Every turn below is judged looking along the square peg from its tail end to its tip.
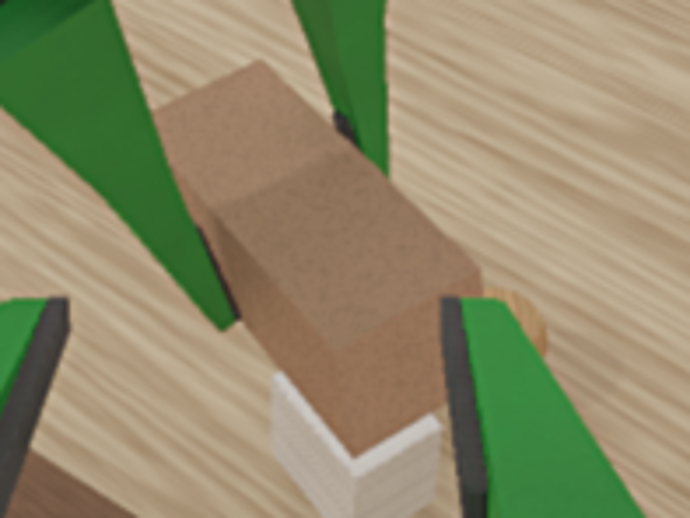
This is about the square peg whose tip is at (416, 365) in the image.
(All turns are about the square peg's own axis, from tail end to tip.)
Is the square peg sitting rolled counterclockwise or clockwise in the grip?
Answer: counterclockwise
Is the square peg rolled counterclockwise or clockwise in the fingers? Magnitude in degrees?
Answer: counterclockwise, 8°
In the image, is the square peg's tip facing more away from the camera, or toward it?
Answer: toward
